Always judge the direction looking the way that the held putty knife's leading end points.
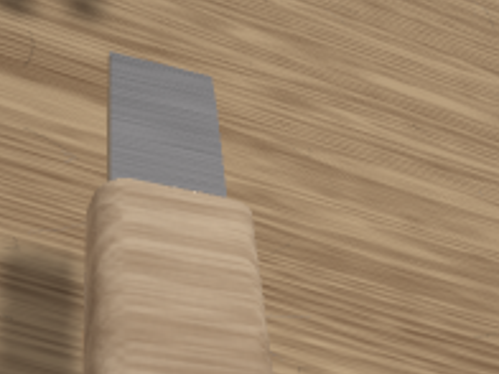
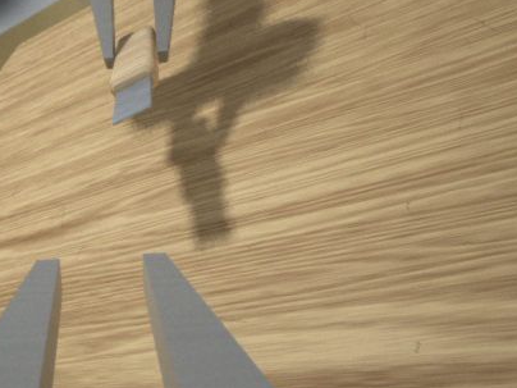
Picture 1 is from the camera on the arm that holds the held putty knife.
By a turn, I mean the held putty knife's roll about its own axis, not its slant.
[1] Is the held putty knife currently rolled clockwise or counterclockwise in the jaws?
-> clockwise
